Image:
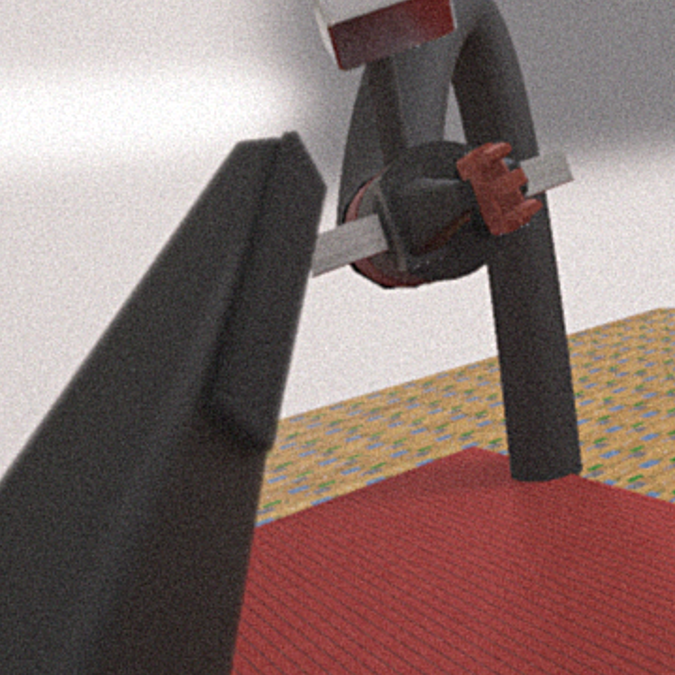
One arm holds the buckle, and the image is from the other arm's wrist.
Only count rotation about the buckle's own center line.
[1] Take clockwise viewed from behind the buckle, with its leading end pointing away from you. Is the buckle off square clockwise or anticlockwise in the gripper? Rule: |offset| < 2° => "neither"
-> clockwise

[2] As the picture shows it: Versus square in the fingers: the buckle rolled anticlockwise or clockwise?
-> anticlockwise

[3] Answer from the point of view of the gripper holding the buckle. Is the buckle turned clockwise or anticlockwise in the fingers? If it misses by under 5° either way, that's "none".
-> clockwise

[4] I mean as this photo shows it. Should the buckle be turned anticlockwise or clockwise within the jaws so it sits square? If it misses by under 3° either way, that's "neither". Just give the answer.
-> clockwise
